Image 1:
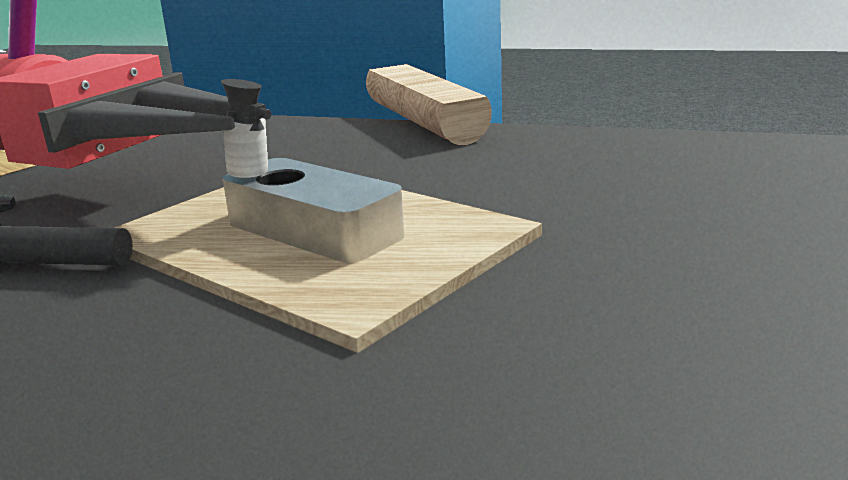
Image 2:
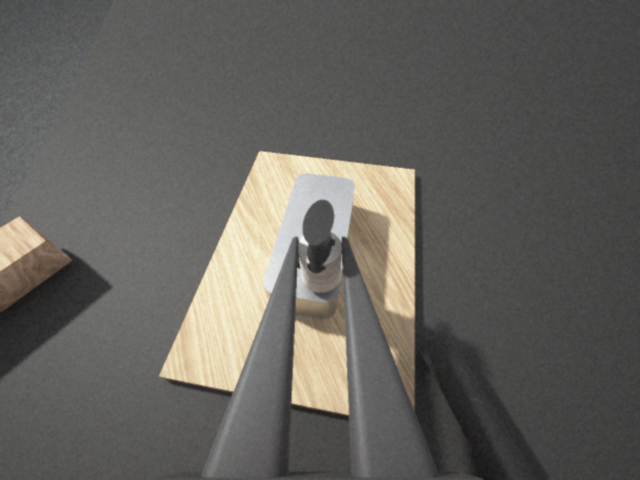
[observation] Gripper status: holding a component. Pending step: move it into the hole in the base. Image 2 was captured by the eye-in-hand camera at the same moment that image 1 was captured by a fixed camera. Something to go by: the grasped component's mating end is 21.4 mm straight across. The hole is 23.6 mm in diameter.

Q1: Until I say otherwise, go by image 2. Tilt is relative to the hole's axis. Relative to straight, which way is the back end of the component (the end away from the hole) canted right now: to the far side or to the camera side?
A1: Far side
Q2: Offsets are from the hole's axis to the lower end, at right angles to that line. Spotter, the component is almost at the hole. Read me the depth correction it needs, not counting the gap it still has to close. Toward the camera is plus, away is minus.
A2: -17.2 mm
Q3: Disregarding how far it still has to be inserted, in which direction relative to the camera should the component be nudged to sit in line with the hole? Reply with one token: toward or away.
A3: away
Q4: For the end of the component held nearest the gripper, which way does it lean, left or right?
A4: left
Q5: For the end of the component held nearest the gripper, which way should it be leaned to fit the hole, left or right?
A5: right
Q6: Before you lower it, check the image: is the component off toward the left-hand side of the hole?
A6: No
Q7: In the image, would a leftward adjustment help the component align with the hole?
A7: Yes
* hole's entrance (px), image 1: (280, 177)
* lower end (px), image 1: (247, 171)
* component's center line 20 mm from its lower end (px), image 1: (244, 134)
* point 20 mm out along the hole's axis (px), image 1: (275, 140)
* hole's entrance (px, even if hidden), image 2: (312, 253)
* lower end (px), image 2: (321, 276)
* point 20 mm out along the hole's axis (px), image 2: (311, 233)
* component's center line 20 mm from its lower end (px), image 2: (320, 255)
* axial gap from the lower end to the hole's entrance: 3.0 mm
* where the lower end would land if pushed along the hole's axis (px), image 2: (321, 279)
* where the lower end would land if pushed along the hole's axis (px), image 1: (248, 176)
